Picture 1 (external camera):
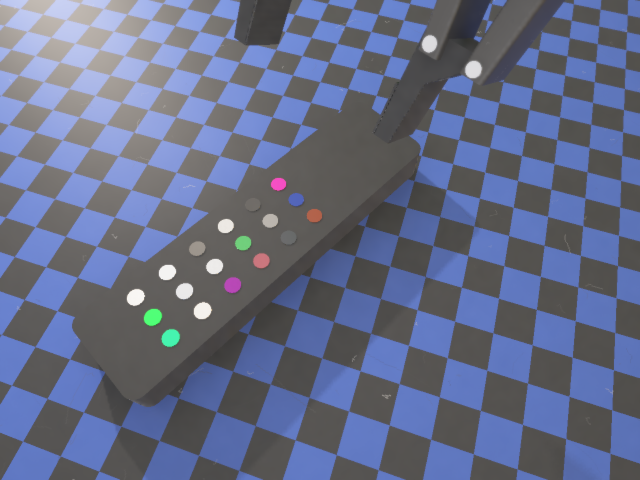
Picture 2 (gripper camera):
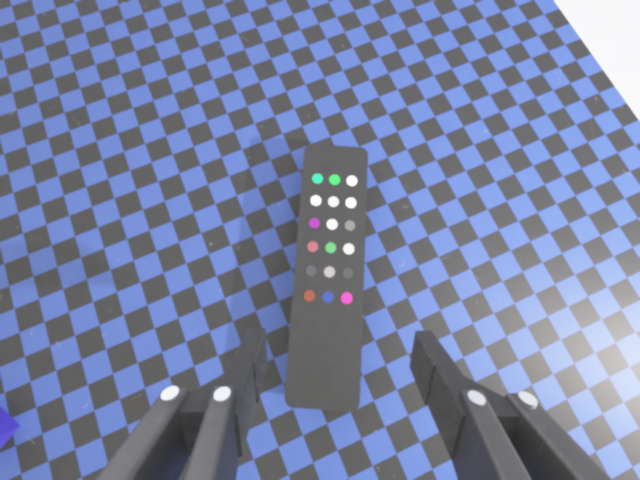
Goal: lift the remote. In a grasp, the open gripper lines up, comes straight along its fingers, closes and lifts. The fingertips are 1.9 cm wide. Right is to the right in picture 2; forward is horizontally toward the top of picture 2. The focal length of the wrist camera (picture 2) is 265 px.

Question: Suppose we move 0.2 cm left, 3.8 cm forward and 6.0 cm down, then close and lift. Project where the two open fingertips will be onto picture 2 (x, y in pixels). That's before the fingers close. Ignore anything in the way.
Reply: (282, 267) and (374, 269)

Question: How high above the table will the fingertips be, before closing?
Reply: 1.3 cm

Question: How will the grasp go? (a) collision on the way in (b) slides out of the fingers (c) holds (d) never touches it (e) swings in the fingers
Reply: c

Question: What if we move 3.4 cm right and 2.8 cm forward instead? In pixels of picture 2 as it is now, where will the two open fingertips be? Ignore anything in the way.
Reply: (344, 280) and (483, 283)

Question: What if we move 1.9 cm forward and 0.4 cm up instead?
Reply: (266, 300) and (412, 303)

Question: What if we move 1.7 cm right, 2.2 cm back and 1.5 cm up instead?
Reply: (303, 422) and (477, 425)

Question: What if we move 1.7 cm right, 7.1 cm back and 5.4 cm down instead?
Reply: (308, 456) and (415, 457)

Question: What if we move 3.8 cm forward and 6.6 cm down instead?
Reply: (286, 268) and (375, 270)

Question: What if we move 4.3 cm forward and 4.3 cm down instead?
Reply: (282, 257) and (383, 259)
